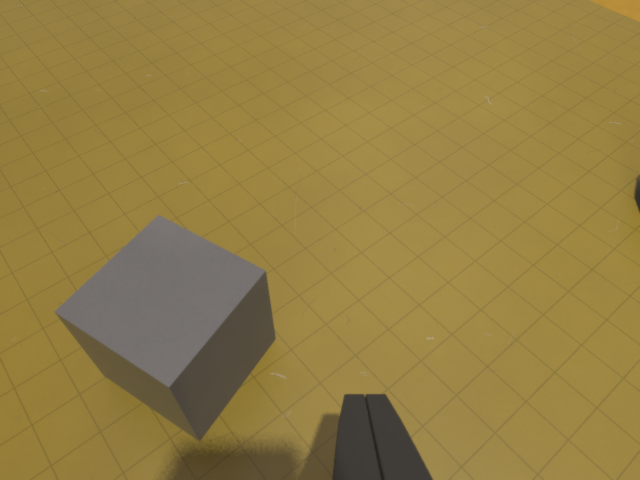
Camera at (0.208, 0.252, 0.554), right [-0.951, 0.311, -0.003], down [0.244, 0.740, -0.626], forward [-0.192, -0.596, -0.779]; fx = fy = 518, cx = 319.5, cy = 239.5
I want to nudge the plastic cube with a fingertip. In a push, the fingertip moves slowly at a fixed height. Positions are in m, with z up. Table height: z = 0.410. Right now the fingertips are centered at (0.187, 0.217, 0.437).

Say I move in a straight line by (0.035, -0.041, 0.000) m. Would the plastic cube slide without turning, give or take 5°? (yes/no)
yes

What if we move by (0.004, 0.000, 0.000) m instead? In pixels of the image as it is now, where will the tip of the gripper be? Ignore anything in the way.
(346, 432)

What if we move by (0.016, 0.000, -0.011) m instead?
(298, 463)
